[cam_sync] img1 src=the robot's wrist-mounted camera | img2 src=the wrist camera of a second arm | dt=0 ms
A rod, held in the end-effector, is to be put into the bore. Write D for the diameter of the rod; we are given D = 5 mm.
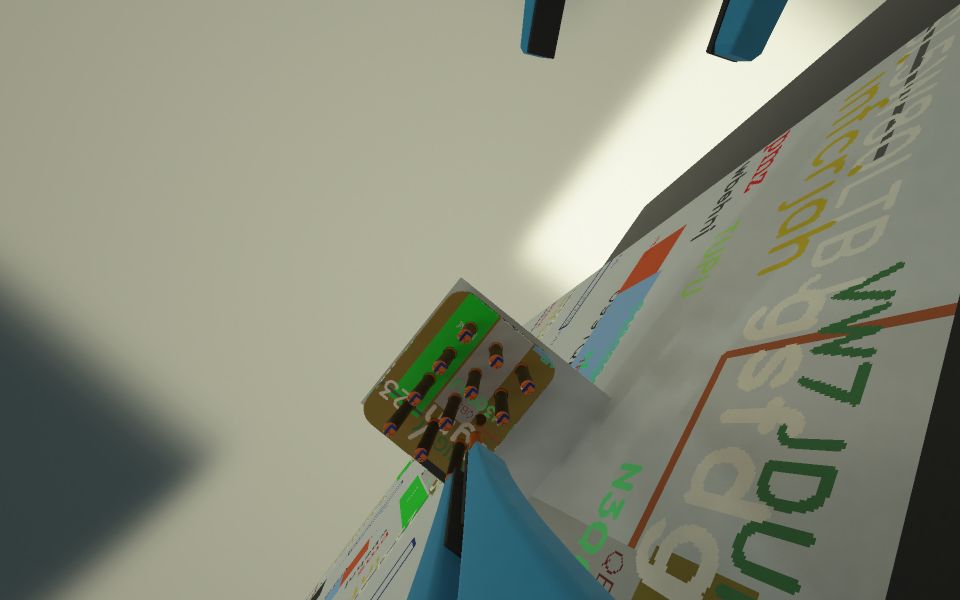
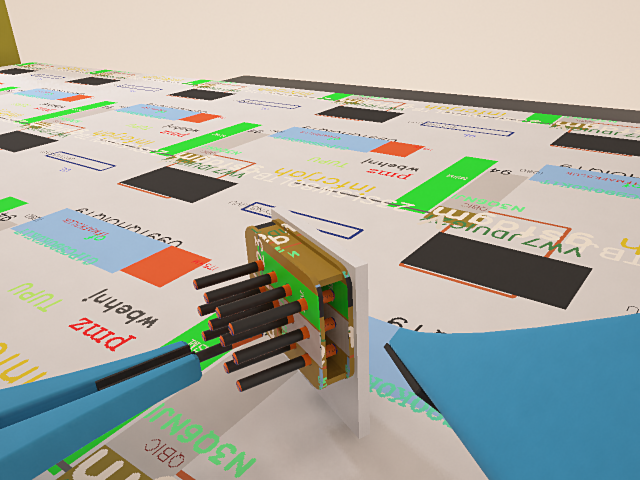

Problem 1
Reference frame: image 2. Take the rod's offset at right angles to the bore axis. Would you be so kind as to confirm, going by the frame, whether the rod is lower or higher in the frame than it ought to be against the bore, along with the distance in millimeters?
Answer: Higher, 1.5 mm
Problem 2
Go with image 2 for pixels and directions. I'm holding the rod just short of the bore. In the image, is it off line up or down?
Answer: up
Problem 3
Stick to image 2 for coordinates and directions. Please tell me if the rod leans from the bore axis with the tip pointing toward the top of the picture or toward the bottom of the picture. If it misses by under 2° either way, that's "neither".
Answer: Up
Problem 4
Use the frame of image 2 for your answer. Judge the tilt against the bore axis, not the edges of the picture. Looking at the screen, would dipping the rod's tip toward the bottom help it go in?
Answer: Yes
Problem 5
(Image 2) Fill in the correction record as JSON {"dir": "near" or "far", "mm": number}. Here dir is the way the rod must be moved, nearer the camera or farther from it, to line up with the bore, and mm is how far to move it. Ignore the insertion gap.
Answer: {"dir": "near", "mm": 4.5}
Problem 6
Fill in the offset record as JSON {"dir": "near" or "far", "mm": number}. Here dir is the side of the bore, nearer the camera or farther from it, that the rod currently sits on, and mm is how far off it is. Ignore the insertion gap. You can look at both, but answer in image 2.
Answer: {"dir": "far", "mm": 4.5}
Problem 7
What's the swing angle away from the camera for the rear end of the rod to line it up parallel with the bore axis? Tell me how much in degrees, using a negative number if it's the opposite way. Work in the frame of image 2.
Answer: 1
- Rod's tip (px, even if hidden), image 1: (475, 436)
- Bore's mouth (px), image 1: (480, 420)
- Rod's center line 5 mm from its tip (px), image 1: (475, 440)
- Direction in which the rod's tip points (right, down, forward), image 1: [-0.01, 0.00, 1.00]
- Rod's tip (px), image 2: (261, 331)
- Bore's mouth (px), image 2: (279, 328)
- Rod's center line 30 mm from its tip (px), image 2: (202, 355)
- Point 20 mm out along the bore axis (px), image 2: (240, 342)
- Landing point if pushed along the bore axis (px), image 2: (275, 326)
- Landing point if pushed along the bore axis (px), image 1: (476, 430)
